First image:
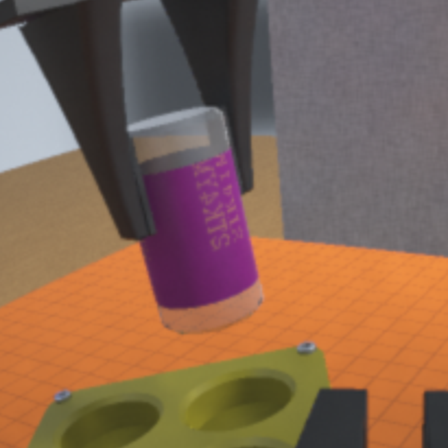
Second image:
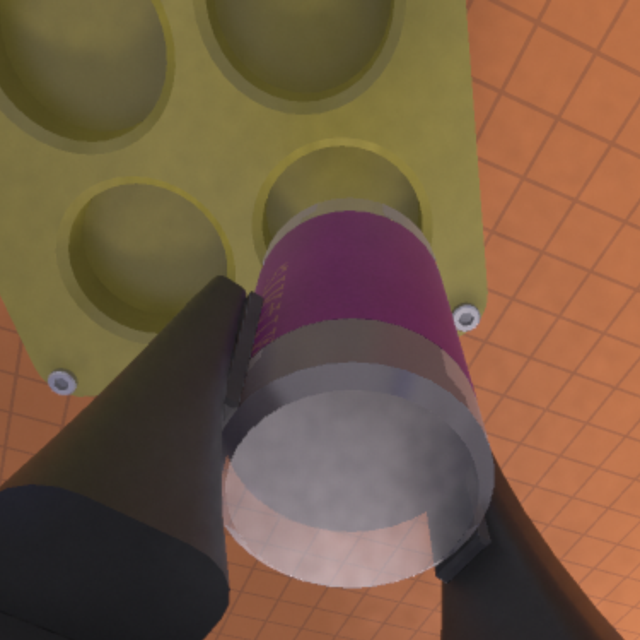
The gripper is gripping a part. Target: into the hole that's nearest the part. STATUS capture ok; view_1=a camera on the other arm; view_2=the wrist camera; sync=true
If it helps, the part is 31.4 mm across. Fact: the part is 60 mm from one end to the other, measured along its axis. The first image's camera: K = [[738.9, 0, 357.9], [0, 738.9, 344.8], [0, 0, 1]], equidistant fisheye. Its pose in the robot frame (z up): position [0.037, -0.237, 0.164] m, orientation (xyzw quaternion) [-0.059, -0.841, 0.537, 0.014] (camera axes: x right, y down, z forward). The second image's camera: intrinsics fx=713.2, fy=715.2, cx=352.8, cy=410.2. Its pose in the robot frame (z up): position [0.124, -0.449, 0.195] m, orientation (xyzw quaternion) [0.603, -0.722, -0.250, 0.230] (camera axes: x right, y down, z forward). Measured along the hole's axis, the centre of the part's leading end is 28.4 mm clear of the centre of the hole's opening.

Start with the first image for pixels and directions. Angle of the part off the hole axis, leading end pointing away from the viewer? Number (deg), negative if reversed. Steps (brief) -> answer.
If it were straight, the part would be seen about 69° from end-on
It's seen about 69° from end-on
Its back end leans 69 - 69 = 0°
Answer: 0

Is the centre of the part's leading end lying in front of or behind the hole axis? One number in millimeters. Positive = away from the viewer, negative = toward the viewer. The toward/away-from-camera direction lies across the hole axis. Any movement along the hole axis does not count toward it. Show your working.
The first image: leading end at [213, 314], hole at [236, 398]
The second image: leading end at [349, 282], hole at [342, 232]
Let g be the gap along the axis, d the offset away from the first image's camera, and s the offset to the right in the first image
s ≈ -0.1 mm
In the first image it looks 25.9 mm out along the axis: 0.89 g + 0.46 d = 25.9
In the second image it looks 1.3 mm across the axis (right is positive): 0.94 d + 0.34 s = 1.3
Solving: g = 28.4 mm, d = 1.4 mm
Answer: 1.4
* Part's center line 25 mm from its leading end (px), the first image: [193, 235]
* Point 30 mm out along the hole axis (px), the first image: [213, 310]
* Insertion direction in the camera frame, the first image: [0.16, 0.89, 0.43]
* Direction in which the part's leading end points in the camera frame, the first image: [0.16, 0.89, 0.43]
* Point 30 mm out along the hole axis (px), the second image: [342, 289]
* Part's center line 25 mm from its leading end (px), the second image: [350, 348]
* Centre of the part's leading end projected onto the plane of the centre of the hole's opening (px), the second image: [348, 230]
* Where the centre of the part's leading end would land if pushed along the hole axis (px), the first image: [235, 396]
